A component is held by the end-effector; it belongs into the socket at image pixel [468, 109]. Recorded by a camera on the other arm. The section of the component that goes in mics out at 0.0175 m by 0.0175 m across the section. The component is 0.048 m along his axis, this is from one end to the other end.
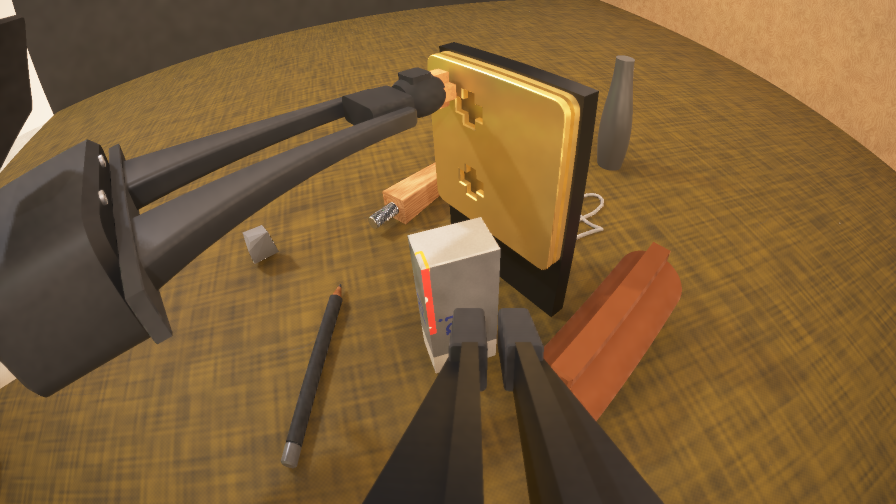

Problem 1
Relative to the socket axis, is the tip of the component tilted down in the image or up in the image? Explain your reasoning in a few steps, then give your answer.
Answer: Tip at (444, 86)
30 mm back along its center line: (392, 103)
If it were straight, that would be at (391, 105)
The difference has a component of 1.9 px up in the image
At about 2.22 px/mm, that's 1.9 / 2.22 = 0.9 mm
Its tail end leans asin(0.9 / 30) = 2° that way, so its tip points down in the image
Answer: down
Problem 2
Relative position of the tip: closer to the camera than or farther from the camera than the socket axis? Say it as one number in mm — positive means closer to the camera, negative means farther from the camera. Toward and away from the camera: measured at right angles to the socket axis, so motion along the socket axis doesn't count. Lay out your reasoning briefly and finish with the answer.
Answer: Tip at (444, 86), socket at (468, 109)
Gap along the axis ≈ 2.8 mm
Pushed straight in, it lands at (449, 85)
Its miss has a component of 9.2 px farther from the camera
Scale that way ≈ 1.22 px/mm
Offset = 9.2 / 1.22 = 7.5 mm
Answer: -7.5
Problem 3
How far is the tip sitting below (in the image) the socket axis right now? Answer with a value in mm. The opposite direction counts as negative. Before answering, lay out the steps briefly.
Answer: Tip at (444, 86), socket at (468, 109)
Gap along the axis ≈ 2.8 mm
Pushed straight in, it lands at (449, 85)
Its miss has a component of 29.2 px up in the image
Scale that way ≈ 2.08 px/mm
Offset = 29.2 / 2.08 = 14.0 mm
Answer: -14.0
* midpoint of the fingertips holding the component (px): (393, 105)
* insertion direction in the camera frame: [0.78, -0.46, 0.43]
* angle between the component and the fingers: 0°
